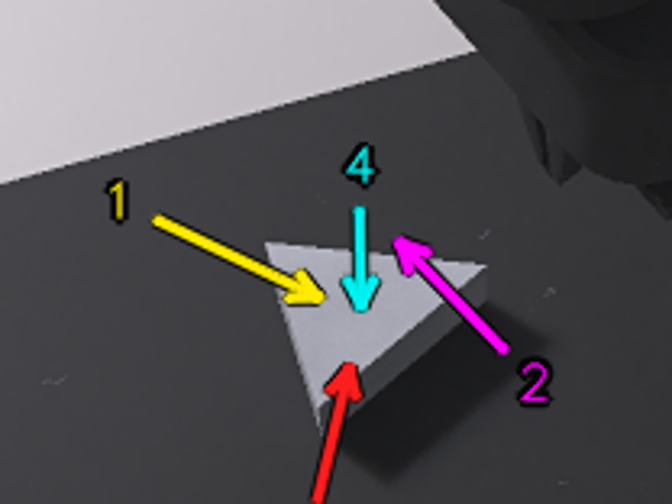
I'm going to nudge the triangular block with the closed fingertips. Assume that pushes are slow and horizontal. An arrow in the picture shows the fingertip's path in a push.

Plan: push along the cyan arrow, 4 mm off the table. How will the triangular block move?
It slides along with almost no turn.
